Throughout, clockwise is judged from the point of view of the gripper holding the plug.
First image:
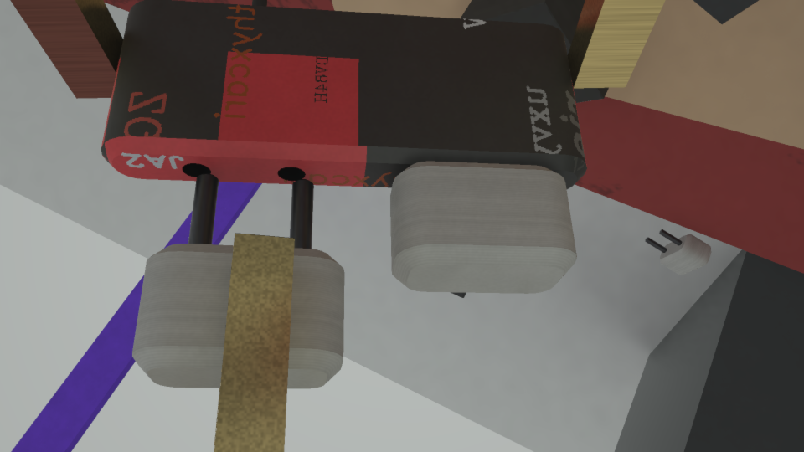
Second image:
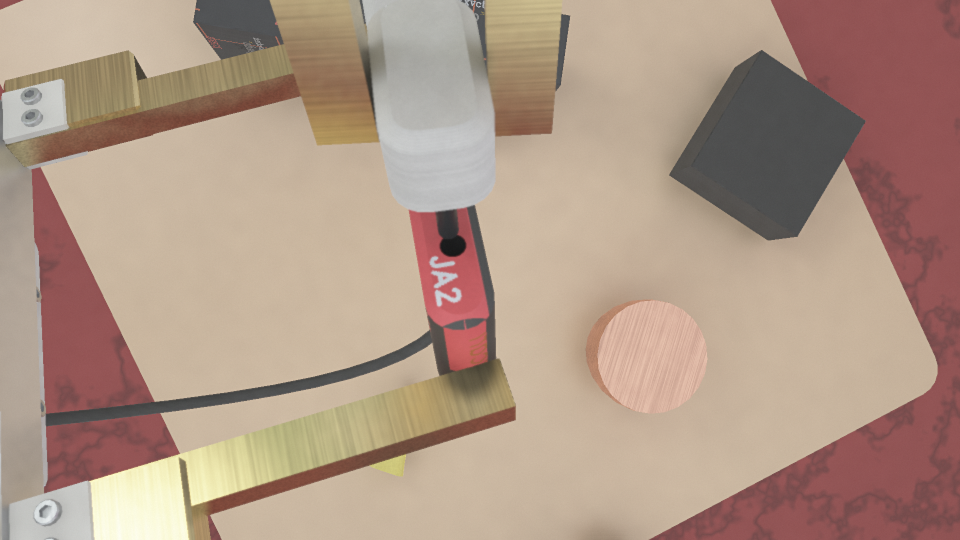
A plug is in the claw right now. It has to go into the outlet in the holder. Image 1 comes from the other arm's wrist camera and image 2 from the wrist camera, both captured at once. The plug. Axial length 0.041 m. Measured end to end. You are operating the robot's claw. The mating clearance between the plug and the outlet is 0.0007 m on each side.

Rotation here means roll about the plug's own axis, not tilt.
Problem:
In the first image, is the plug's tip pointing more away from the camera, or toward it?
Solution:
away
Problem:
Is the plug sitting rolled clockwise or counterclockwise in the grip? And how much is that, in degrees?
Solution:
6° counterclockwise
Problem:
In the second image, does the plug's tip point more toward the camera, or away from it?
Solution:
away
